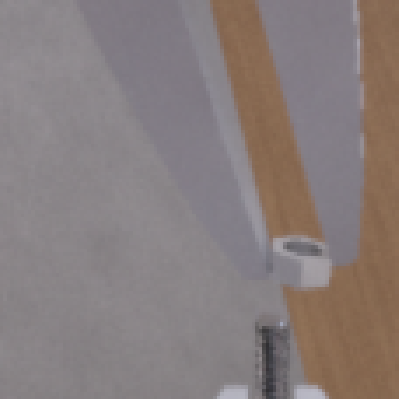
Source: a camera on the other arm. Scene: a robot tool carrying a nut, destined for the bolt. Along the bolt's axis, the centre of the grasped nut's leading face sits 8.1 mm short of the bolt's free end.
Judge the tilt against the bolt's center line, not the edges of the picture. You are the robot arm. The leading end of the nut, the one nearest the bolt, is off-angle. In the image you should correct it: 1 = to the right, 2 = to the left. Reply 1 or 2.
1
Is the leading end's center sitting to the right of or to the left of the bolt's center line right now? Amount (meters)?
0.0042 m right
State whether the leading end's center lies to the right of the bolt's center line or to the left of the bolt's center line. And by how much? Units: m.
0.0042 m right
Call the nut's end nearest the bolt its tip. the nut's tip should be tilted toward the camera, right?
no
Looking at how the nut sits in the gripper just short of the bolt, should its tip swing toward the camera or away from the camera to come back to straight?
Its tip should swing 9° away from the camera.
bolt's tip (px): (272, 314)
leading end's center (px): (298, 276)
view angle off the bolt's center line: 56 degrees
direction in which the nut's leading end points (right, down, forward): [-0.16, 0.93, 0.33]
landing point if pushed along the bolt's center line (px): (297, 317)
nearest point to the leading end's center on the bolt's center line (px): (272, 273)
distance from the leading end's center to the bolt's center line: 0.0043 m
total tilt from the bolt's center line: 12 degrees
